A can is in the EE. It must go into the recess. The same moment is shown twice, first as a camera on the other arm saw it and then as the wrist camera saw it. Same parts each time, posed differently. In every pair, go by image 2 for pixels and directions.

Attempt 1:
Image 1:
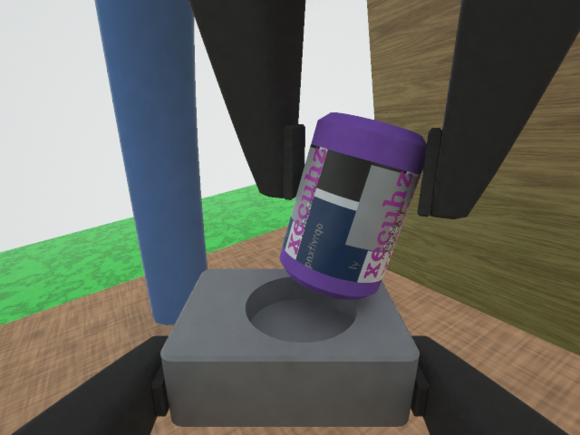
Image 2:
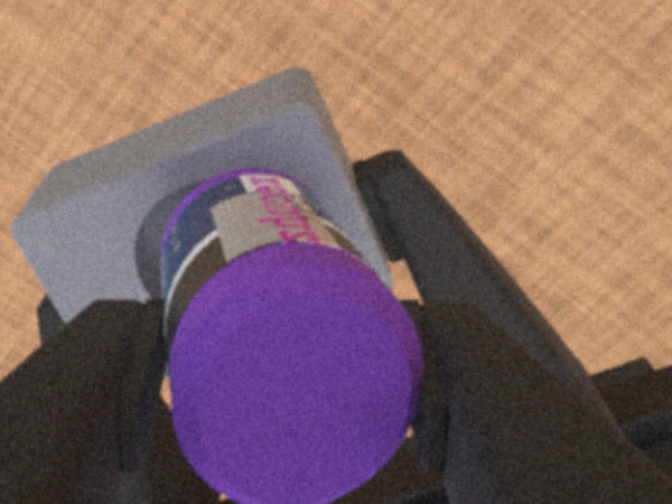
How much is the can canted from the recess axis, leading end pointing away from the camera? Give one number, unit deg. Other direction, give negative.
12.0
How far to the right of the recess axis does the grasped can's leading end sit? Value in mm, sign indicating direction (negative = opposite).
3
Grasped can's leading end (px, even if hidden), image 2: (246, 247)
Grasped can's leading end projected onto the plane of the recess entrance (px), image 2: (248, 226)

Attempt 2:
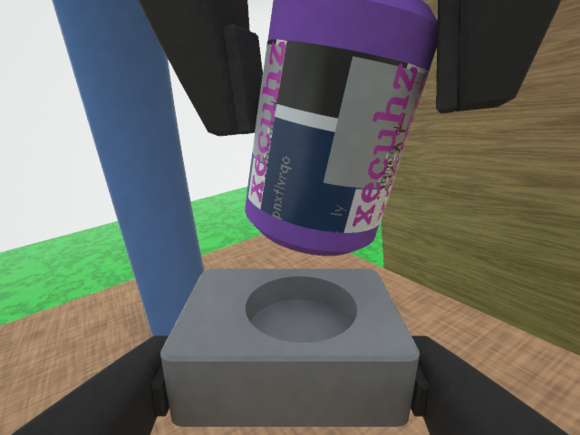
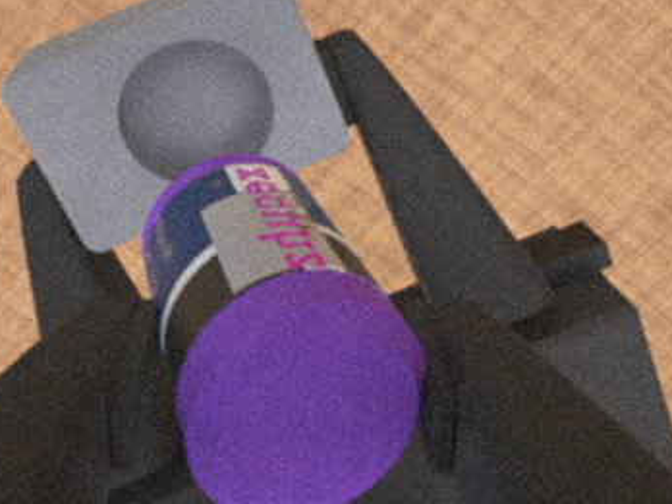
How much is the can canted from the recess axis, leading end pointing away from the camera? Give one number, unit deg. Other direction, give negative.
-0.4
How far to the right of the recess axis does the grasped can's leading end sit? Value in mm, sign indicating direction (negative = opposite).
4
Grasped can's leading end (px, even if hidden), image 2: (227, 226)
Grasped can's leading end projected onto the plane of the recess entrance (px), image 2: (222, 155)

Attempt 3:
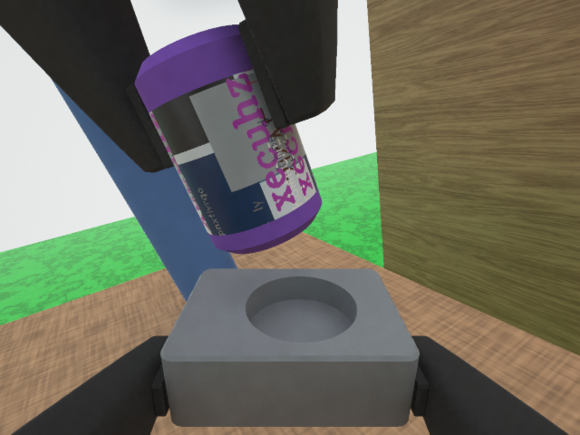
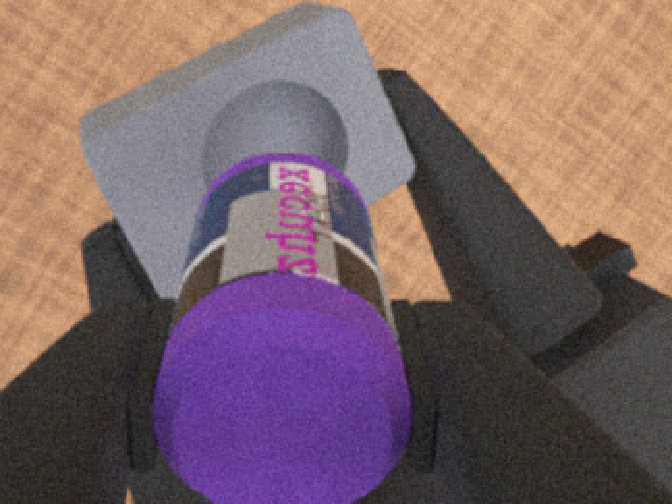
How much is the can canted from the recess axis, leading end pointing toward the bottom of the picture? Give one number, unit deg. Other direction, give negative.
-9.0
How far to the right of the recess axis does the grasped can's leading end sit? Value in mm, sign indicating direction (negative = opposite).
-5
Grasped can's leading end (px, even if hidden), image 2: (282, 224)
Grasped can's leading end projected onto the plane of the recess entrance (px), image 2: (246, 181)

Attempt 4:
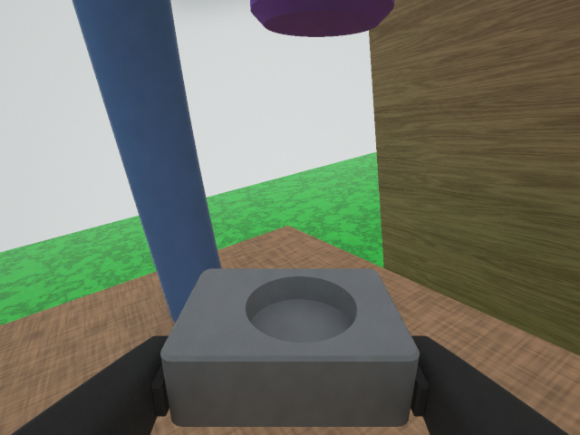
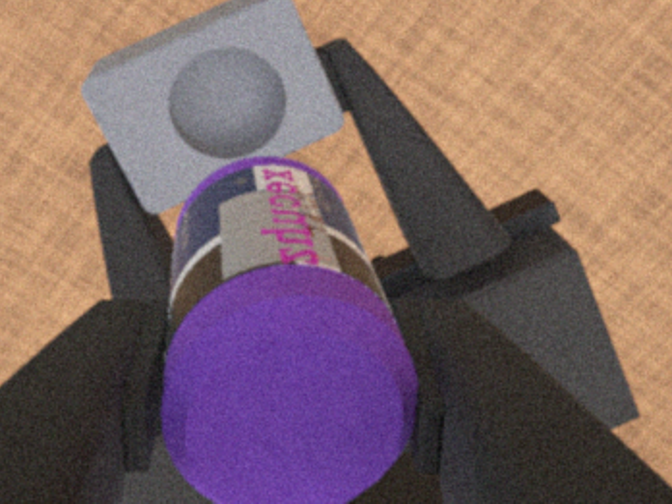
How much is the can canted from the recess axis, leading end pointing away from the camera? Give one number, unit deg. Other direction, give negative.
0.0
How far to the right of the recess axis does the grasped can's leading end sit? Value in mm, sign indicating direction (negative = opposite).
3
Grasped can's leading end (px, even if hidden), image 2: (262, 230)
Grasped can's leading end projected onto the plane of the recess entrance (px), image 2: (240, 102)

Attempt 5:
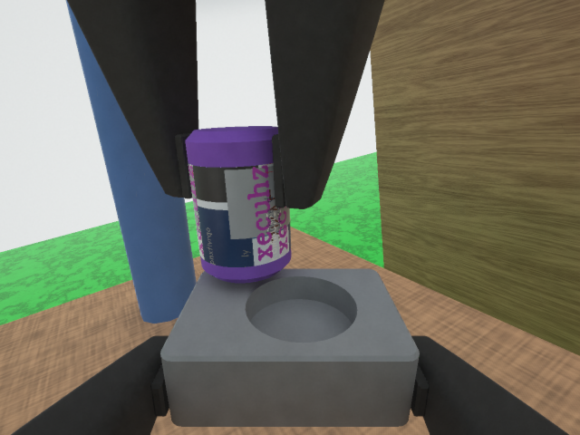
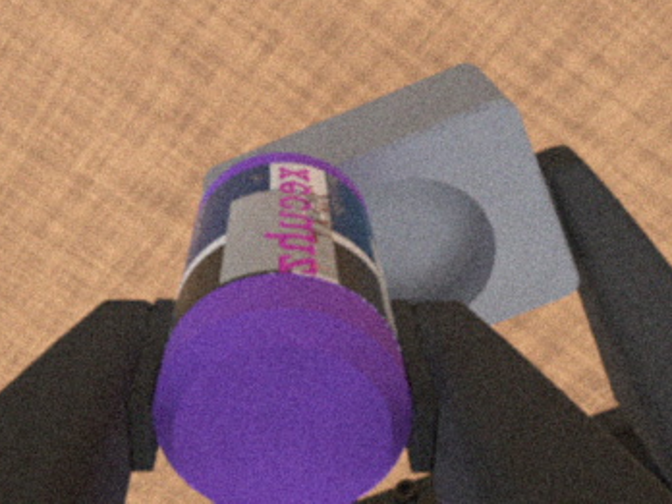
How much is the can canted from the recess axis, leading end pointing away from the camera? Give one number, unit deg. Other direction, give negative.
0.4
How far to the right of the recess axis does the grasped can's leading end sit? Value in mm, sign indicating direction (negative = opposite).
-15
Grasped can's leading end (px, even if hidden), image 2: (282, 224)
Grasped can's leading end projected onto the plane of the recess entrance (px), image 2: (281, 213)
